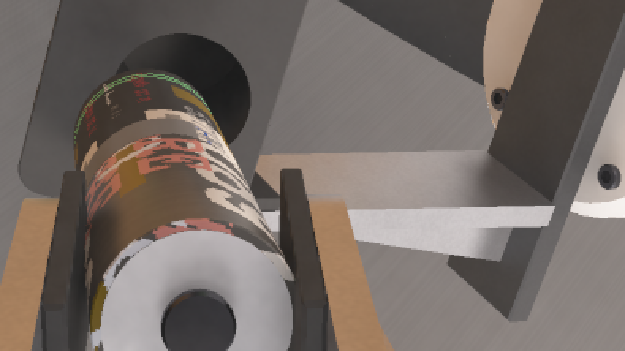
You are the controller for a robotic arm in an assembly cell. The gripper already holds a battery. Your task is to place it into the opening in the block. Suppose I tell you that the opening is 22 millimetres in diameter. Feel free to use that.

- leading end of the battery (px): (144, 137)
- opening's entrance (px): (180, 99)
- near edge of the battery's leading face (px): (144, 68)
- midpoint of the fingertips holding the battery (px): (183, 242)
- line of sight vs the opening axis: 23.7°
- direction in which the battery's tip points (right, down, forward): [-0.11, -0.11, 0.99]
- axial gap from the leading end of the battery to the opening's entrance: 11.7 mm
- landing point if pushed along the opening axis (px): (146, 105)
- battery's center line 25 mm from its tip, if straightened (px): (139, 220)
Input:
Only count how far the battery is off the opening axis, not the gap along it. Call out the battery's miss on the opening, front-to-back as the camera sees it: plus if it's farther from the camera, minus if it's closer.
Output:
+1.1 mm
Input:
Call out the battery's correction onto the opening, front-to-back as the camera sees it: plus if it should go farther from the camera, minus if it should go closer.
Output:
-1.1 mm
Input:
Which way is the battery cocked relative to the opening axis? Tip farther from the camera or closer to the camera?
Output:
farther
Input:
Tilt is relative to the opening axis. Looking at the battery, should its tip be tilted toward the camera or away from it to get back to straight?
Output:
toward
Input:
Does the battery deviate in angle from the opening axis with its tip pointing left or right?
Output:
left
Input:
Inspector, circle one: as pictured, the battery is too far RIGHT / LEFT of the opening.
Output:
Left
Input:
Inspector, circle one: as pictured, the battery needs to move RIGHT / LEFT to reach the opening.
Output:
Right
